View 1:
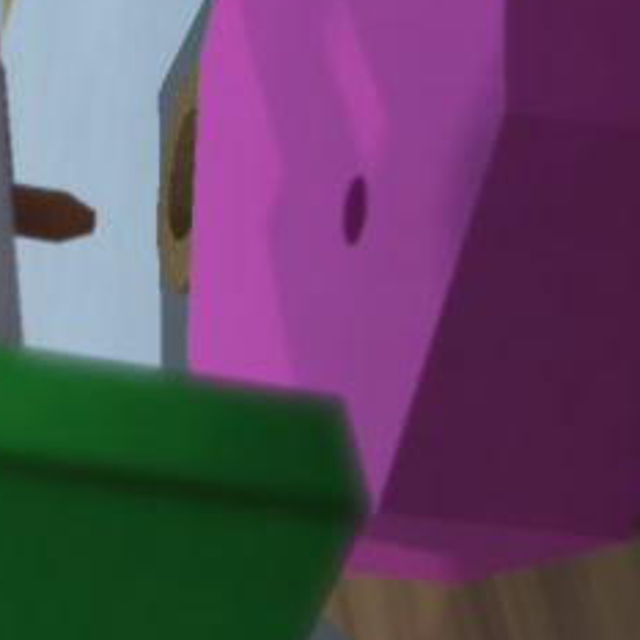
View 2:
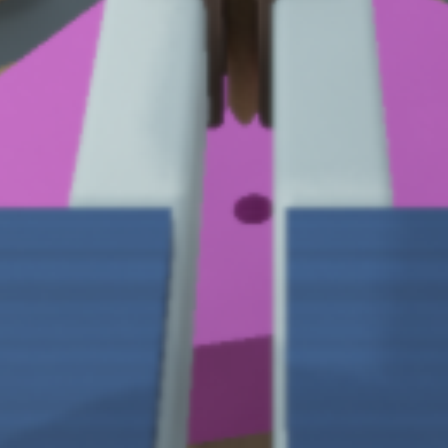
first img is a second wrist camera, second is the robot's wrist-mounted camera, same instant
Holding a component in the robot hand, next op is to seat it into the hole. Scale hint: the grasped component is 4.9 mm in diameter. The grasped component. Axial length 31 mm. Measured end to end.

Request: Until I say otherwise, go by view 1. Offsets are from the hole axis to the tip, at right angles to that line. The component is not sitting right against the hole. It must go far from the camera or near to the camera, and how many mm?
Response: Far from the camera, by 6 mm.
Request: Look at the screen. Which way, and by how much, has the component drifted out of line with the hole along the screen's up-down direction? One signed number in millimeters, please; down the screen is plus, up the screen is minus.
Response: +4 mm
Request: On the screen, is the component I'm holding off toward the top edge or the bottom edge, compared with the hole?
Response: bottom
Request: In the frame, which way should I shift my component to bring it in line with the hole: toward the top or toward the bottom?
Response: top
